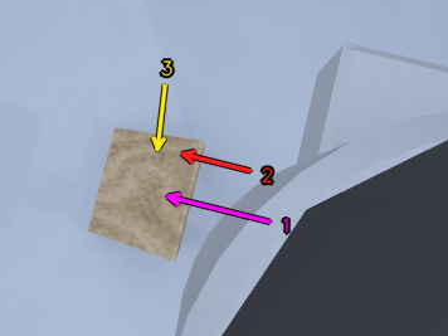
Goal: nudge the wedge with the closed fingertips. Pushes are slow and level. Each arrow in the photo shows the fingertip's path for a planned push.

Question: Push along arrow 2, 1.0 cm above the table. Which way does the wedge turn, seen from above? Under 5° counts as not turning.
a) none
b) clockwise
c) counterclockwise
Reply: c
